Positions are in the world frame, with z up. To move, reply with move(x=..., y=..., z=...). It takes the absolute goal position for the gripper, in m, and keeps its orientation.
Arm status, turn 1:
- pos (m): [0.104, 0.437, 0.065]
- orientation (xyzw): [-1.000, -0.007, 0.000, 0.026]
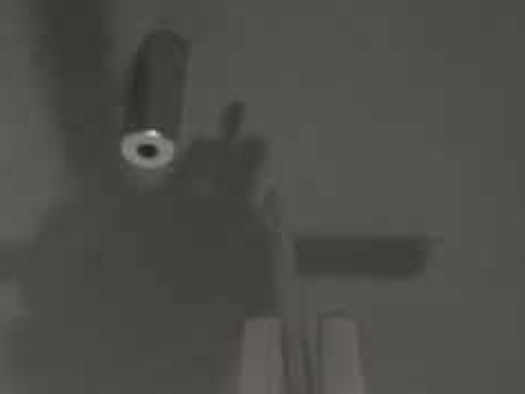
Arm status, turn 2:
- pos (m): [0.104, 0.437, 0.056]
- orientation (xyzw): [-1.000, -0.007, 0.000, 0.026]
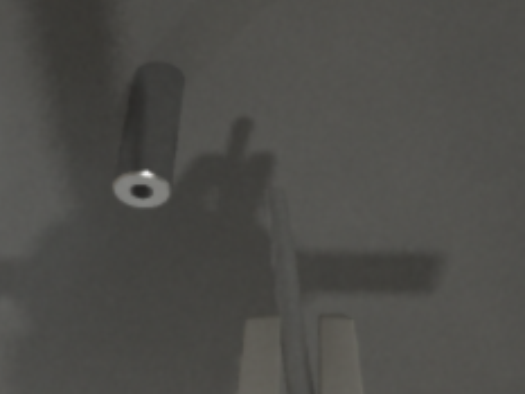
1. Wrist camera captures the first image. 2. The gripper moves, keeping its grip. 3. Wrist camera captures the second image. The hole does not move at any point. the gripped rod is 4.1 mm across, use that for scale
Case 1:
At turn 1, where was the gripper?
[0.104, 0.437, 0.065]
